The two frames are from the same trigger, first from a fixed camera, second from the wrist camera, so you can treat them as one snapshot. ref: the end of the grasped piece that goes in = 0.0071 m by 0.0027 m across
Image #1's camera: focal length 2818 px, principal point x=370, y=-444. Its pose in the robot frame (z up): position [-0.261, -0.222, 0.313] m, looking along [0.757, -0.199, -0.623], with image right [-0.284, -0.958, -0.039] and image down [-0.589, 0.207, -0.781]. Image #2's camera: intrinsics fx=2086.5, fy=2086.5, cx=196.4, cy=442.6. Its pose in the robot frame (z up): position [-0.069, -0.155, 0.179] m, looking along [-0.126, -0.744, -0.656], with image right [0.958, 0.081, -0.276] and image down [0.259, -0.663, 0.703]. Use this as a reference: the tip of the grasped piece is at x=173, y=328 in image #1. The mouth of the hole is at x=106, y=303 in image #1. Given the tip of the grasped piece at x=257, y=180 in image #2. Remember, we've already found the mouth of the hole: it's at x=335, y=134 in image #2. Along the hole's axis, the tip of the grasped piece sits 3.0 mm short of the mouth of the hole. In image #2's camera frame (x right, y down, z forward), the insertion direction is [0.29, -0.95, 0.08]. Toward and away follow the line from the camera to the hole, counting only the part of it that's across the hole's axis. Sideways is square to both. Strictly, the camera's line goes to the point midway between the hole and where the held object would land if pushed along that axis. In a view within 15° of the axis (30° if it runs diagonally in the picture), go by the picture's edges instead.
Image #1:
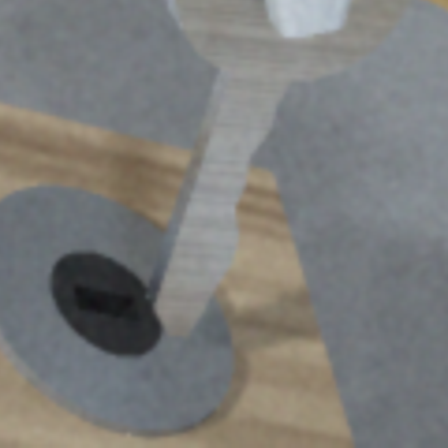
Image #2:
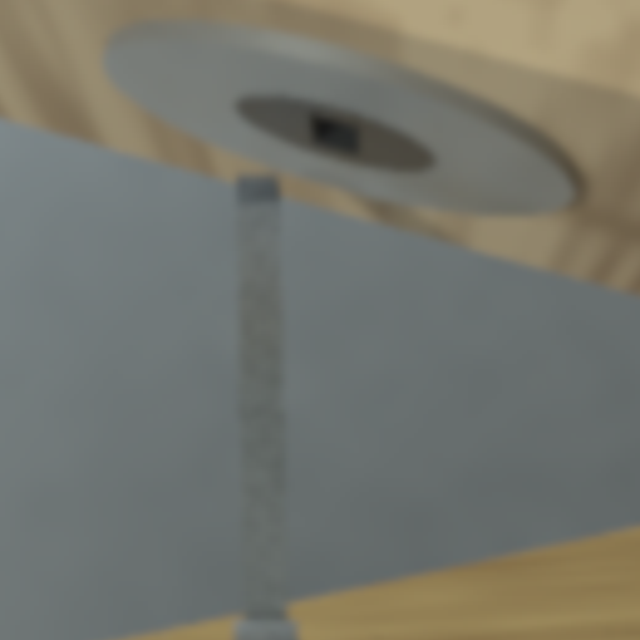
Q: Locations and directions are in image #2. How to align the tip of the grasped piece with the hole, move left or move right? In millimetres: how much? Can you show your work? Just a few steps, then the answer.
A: Tip at x=257, y=180, hole at x=335, y=134
Gap along the axis ≈ 3.0 mm
Pushed straight in, it lands at x=271, y=136
Its miss has a component of 60.6 px left
Scale that way ≈ 15.77 px/mm
Offset = 60.6 / 15.77 = 3.8 mm
Final answer: Right, 3.8 mm
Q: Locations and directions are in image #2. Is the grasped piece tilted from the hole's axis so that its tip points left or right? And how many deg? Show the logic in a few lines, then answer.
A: Tip at x=257, y=180
20 mm back along its center line: x=263, y=479
If it were straight, that would be at x=168, y=476
The difference has a component of 90.9 px right
At about 15.87 px/mm, that's 90.9 / 15.87 = 5.7 mm
Its back end leans asin(5.7 / 20) = 17° that way, so its tip points left
Final answer: Left, 17 degrees
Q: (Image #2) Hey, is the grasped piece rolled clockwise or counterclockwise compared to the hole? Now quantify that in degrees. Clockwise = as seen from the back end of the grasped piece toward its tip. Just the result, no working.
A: Clockwise, 1 degree
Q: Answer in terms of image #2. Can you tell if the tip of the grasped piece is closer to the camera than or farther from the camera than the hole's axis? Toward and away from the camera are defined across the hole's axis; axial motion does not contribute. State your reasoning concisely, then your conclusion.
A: Image #2: tip at x=257, y=180, hole at x=335, y=134
Image #1: tip at x=173, y=328, hole at x=106, y=303
Let g be the gap along the axis, d the offset away from image #2's camera, and s the offset to the right in image #2
s ≈ -3.8 mm
In image #2 it looks 4.2 mm out along the axis: 0.97 g + 0.23 d = 4.2
In image #1 it looks 6.8 mm across the axis (right is positive): 0.83 d - 0.56 s = 6.8
Solving: g = 3.0 mm, d = 5.6 mm
Final answer: Farther
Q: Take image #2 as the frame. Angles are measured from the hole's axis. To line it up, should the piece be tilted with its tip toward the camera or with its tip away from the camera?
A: Tilt it 12° with its tip toward the camera.
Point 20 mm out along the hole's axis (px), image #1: x=210, y=174
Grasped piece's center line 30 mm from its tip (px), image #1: x=261, y=63
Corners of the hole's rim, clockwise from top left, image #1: x=72, y=284, x=134, y=298, x=140, y=322, x=77, y=309
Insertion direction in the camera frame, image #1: [-0.55, 0.74, 0.39]
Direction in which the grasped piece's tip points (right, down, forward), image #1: [-0.30, 0.93, 0.22]
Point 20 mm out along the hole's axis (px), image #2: x=243, y=442
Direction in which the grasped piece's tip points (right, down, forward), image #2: [-0.01, -0.96, 0.27]
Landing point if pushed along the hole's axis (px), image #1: x=158, y=347
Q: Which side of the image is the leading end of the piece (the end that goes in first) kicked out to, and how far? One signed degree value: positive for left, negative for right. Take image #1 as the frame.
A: -19°
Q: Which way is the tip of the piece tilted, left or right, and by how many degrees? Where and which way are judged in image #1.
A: Right, 19 degrees
